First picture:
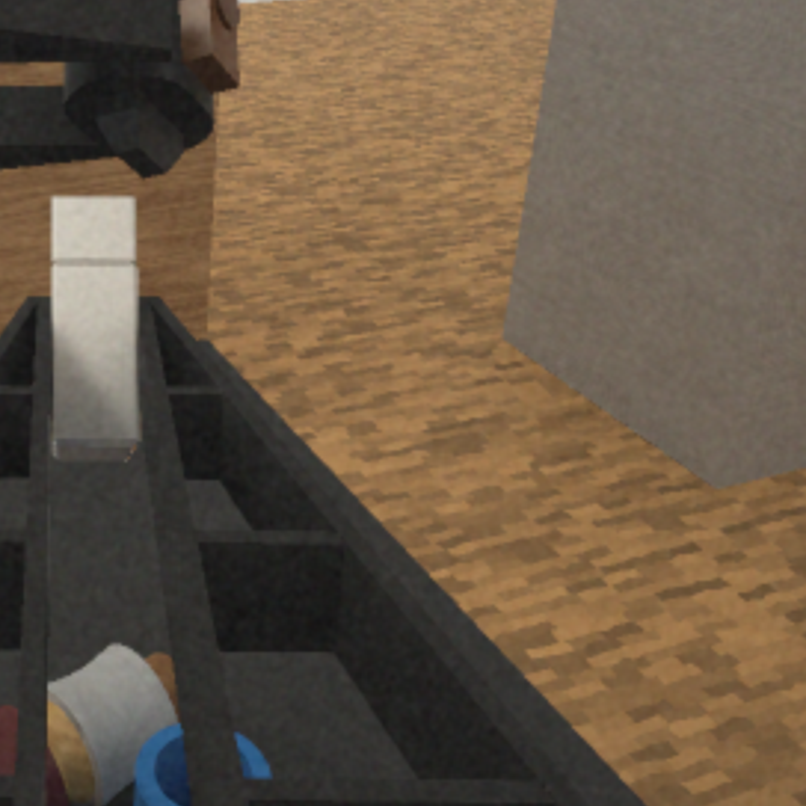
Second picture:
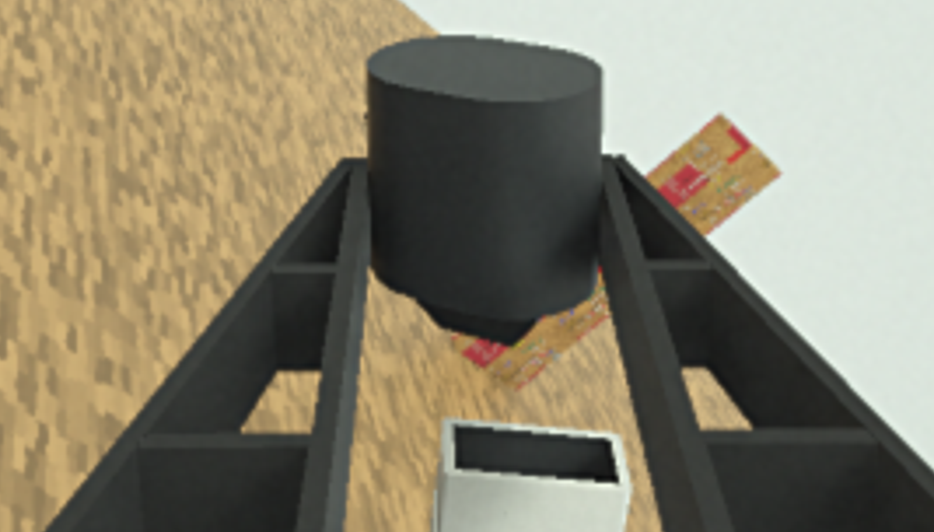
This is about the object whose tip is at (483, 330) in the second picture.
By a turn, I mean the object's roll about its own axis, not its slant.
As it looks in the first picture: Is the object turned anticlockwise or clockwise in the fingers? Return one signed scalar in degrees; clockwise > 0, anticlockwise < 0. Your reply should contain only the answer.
-29.4
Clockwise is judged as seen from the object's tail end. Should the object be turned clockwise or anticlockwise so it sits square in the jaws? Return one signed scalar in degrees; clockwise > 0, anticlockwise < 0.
-29.4
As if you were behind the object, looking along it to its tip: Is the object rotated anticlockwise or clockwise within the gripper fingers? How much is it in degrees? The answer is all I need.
29.4° clockwise
